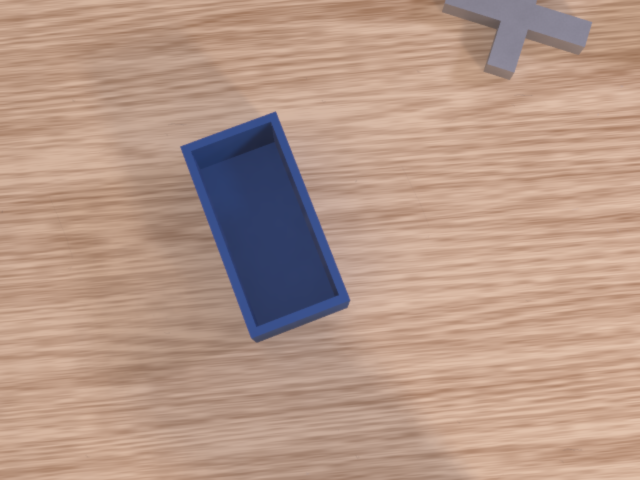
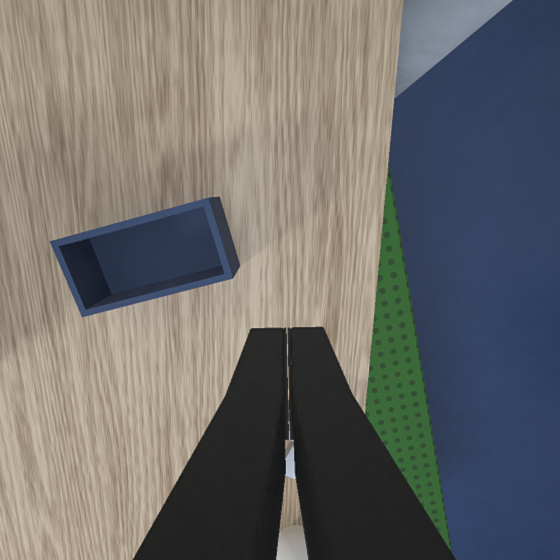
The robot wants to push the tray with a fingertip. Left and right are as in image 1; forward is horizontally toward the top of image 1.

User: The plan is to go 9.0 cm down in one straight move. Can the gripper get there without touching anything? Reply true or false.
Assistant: true
